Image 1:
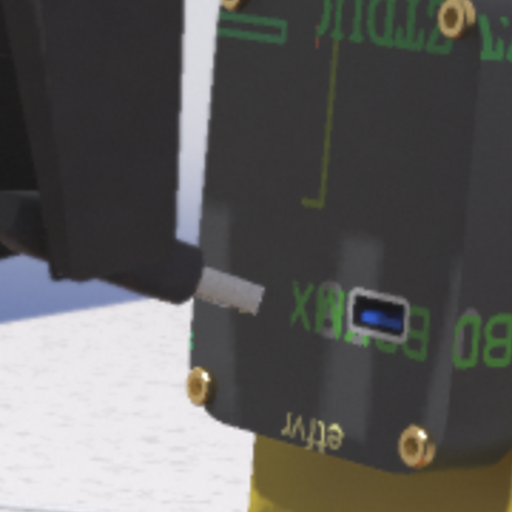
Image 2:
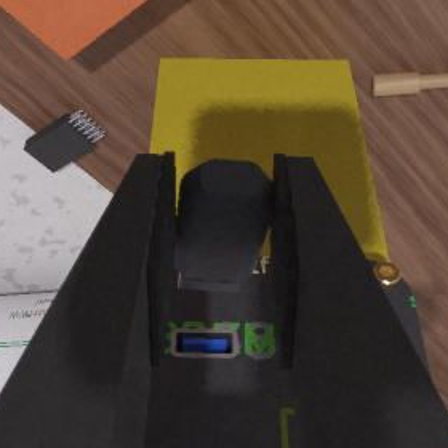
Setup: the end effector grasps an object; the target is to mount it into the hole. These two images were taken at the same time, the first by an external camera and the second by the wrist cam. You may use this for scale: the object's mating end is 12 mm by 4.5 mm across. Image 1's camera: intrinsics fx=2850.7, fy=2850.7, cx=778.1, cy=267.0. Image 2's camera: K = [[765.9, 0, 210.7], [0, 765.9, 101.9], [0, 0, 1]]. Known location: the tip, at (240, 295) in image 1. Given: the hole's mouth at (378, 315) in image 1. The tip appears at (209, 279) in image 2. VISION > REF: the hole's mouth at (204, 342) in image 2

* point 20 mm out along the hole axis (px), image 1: (278, 317)
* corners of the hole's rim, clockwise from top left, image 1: (354, 293), (405, 305), (402, 337), (351, 325)
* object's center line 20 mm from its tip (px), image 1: (131, 257)
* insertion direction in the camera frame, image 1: [0.67, 0.00, 0.74]
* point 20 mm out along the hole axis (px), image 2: (204, 287)
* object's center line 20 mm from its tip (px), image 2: (218, 238)
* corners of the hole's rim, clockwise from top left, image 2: (176, 332), (233, 333), (233, 353), (175, 352)
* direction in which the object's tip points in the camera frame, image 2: [-0.08, 0.56, 0.83]
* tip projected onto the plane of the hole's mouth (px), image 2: (209, 356)
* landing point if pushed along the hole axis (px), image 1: (376, 294)
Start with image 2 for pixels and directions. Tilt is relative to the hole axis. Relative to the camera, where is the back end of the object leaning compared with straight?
Toward the camera
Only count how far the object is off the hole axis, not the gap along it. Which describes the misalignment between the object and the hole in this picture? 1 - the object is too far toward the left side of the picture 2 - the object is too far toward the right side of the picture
2
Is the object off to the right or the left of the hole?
It's off to the right.
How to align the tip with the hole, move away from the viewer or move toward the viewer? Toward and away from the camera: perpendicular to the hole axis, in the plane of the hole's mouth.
away
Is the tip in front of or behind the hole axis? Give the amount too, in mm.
3 mm in front
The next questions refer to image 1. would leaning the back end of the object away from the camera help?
no
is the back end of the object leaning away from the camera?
yes
